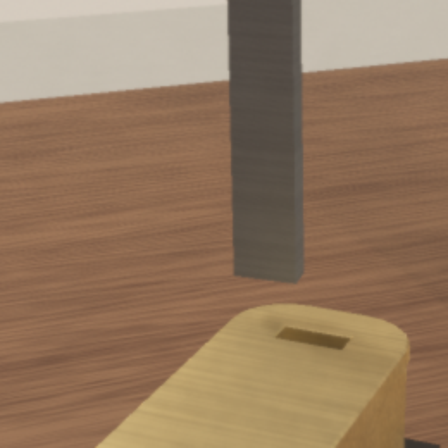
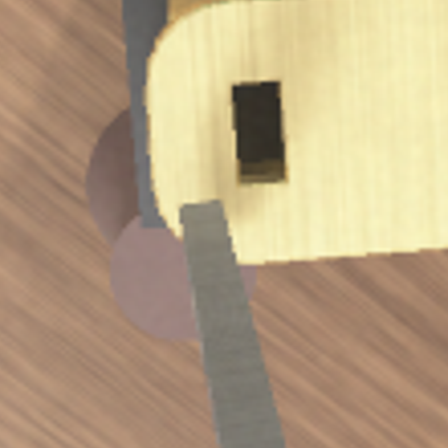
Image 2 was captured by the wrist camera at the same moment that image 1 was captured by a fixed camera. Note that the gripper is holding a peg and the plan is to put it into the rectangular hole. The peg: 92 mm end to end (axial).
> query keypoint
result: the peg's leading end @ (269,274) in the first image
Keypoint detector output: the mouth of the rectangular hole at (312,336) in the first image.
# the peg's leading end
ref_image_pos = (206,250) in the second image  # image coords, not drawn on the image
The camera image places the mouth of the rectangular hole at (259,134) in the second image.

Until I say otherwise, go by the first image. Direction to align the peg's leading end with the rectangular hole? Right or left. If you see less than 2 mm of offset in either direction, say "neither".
right
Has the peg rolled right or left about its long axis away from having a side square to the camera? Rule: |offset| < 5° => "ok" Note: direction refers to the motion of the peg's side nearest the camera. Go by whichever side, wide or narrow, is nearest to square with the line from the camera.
left
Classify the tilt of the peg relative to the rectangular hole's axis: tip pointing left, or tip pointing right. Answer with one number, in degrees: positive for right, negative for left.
1.5
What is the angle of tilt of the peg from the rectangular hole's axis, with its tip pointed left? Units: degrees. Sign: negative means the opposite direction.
-1.5
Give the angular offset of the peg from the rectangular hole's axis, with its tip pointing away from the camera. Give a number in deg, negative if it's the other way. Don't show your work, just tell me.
3.1
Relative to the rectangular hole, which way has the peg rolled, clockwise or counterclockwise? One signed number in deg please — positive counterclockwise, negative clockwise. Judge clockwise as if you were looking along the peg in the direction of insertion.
3.5
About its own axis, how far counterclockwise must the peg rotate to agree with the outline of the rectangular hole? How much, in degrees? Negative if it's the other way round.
-3.5
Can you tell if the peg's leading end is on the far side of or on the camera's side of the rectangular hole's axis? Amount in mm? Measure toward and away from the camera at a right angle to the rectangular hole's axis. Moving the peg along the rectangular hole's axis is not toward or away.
far side, 10.5 mm
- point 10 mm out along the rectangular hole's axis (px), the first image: (313,282)
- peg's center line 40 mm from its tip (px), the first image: (265,58)
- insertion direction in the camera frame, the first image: [0.00, 0.98, 0.22]
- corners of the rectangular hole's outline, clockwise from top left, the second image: (231,85), (280,81), (286,182), (239,186)
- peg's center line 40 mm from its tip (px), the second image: (240,409)
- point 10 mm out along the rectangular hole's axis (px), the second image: (264,160)
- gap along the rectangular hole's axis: 7.0 mm
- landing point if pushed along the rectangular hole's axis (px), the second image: (205,228)
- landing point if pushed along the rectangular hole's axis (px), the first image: (268,311)
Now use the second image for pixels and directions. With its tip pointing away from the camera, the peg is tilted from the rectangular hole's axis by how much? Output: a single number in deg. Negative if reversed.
-0.4
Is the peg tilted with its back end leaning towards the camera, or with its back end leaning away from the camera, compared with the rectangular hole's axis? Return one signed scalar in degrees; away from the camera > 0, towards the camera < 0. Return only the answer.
0.4
